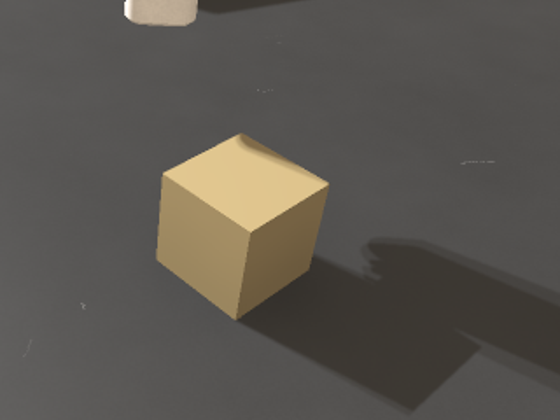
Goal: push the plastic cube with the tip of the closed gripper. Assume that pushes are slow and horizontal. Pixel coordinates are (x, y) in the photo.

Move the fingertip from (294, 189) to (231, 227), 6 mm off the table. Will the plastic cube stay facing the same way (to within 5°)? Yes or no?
No
